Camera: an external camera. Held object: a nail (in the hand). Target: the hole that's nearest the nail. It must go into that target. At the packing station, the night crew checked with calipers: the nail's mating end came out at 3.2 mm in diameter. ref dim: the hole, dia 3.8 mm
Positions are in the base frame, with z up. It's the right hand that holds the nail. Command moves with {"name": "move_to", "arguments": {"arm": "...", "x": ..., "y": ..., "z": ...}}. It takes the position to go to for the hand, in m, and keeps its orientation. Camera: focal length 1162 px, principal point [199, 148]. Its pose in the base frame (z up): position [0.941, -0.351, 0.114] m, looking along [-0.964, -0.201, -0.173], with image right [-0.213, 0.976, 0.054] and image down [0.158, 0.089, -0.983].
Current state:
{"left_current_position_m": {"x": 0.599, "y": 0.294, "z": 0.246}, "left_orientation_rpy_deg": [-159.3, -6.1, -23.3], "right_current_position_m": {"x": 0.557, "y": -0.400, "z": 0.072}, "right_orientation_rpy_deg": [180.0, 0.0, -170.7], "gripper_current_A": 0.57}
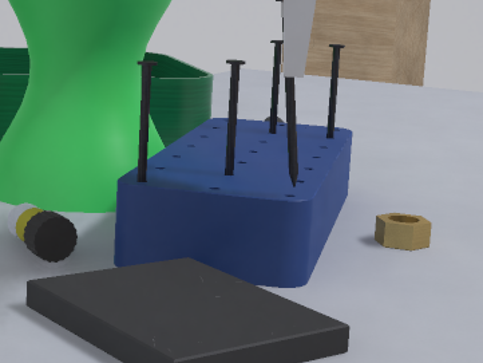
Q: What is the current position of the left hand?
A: {"x": 0.599, "y": 0.294, "z": 0.246}
